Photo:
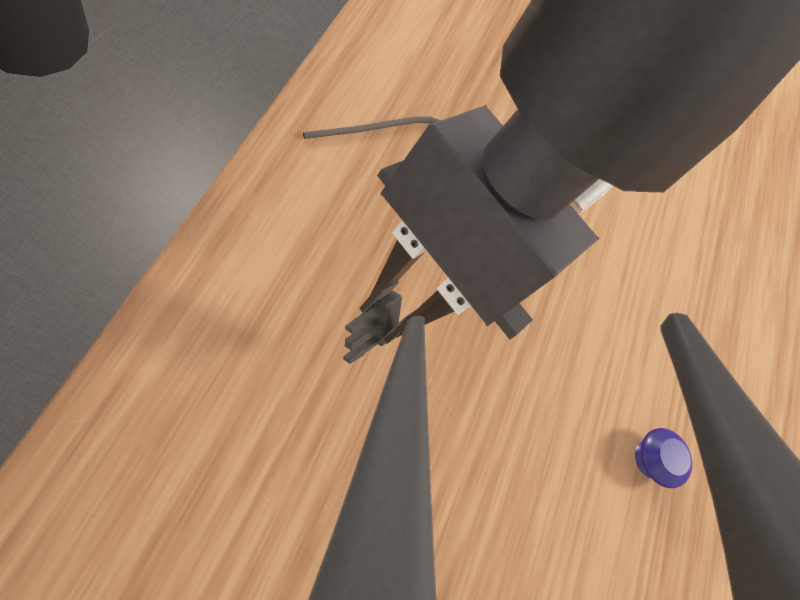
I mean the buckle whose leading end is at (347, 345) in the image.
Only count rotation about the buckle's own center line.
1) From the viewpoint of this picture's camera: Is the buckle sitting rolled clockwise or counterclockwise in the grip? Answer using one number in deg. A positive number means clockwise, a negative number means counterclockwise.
-29

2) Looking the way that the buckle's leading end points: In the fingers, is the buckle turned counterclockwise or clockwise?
clockwise
